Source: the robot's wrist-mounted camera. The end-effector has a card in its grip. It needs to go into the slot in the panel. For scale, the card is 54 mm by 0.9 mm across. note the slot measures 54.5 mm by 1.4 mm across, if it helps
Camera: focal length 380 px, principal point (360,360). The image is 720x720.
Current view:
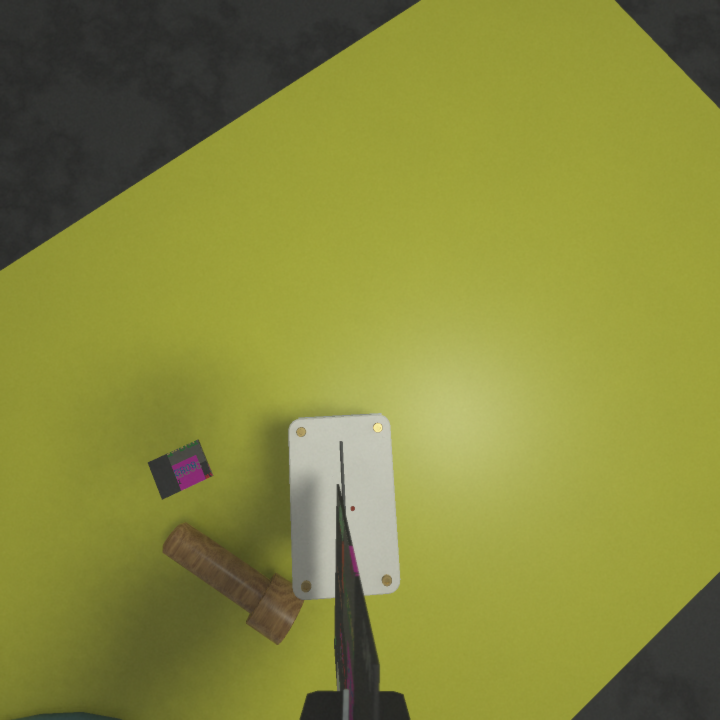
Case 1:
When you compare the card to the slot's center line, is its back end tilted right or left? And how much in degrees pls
right, 4.4°

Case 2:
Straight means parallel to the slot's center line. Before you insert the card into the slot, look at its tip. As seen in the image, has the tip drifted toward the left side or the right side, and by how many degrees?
The left side, 4.4 degrees

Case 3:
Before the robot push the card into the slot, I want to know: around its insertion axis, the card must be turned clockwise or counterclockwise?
Counterclockwise

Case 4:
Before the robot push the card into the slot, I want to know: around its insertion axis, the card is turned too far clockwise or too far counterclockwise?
Too far clockwise

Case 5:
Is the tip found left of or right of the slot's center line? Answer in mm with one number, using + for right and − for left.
-2.0

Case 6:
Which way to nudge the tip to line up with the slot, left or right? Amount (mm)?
right, 2.0 mm

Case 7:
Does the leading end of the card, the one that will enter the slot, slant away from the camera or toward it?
toward

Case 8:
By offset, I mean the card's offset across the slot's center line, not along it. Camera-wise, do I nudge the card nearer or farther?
nearer

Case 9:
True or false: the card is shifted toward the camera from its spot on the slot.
False

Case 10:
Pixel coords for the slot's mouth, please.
(344,509)

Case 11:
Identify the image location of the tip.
(336,564)

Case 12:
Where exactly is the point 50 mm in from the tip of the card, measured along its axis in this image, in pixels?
(348,674)

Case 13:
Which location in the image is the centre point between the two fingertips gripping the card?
(355,700)

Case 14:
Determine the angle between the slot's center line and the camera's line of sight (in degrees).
13.1°

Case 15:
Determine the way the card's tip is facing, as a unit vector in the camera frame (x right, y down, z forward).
[-0.11, 0.06, 0.99]

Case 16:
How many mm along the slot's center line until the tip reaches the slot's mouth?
Can't tell exactly from nearly end-on: about 16 to 34 mm. A side view would help.

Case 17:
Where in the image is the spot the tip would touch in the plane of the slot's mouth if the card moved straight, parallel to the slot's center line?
(337,542)
